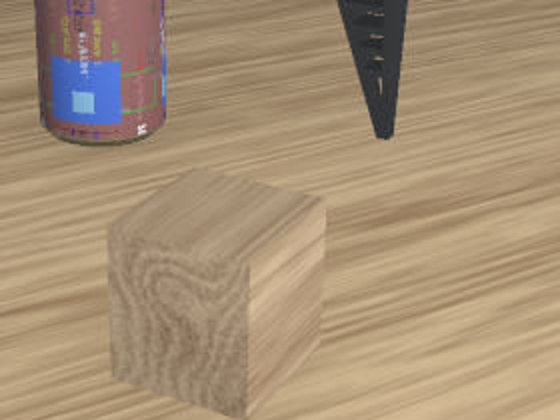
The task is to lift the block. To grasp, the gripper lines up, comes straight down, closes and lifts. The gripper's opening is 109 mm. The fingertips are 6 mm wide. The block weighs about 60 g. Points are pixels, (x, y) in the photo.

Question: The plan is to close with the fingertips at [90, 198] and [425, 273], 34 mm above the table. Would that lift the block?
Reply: Yes.
